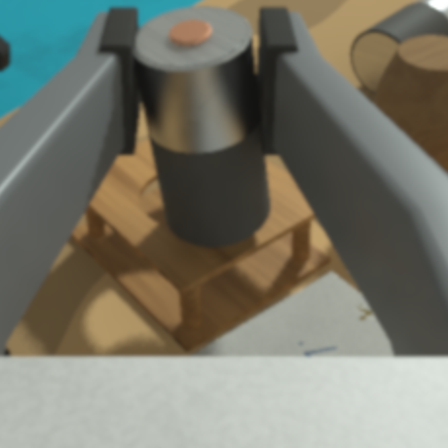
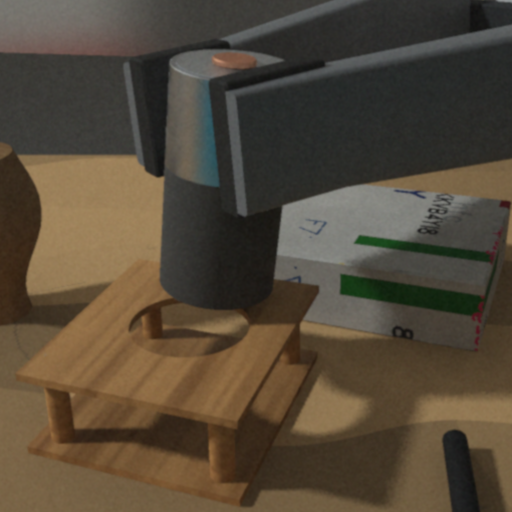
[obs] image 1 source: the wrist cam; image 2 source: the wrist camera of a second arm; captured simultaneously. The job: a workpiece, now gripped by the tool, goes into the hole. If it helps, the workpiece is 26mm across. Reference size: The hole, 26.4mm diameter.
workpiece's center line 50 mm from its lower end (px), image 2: (234, 64)
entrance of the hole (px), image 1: (189, 195)
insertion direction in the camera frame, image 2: [0.04, 0.90, 0.43]
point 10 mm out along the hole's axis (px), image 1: (187, 163)
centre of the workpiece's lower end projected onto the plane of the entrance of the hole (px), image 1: (218, 222)
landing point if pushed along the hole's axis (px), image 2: (216, 297)
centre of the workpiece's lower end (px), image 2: (216, 282)
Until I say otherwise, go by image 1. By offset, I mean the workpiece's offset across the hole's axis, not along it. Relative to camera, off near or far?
Near
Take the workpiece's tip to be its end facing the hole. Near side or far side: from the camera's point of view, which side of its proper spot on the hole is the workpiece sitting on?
Near side
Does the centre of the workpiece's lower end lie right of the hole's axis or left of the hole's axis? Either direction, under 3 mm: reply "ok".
right
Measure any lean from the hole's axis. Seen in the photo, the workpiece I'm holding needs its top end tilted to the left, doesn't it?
No
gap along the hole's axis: 4.0 mm
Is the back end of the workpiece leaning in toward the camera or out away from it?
toward
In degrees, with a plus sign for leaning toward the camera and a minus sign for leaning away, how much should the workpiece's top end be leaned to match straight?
-4°
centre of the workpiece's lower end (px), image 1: (217, 209)
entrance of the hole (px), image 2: (189, 324)
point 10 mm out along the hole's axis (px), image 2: (187, 283)
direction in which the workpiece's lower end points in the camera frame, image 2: [-0.06, 0.89, 0.46]
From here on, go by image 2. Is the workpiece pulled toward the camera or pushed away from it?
pushed
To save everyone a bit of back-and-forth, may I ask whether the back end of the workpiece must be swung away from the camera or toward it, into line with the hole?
Away
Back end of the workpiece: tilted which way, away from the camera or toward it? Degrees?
Toward the camera, 2°
